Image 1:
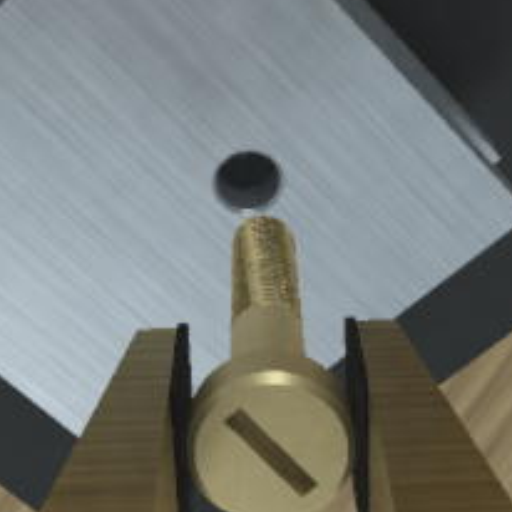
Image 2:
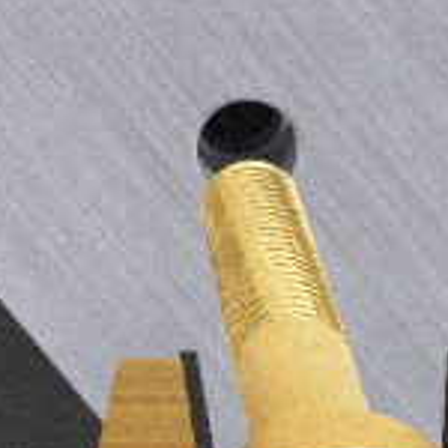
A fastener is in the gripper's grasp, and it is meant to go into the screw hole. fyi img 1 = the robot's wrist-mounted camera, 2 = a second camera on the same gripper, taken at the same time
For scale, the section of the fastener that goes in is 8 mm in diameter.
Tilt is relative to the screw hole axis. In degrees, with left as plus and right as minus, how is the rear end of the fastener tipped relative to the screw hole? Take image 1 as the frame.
+2.1°
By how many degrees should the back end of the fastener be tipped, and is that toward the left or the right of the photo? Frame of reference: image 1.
2.1°, toward the right.
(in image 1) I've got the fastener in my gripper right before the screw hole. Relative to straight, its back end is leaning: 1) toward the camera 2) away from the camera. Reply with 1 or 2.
1
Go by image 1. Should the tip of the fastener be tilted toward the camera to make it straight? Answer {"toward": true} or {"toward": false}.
{"toward": true}
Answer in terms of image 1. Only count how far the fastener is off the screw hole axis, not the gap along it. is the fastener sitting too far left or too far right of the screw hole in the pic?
too far right
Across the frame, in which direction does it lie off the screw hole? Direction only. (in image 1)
right
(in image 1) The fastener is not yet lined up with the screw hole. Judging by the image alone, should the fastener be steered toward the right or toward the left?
Toward the left
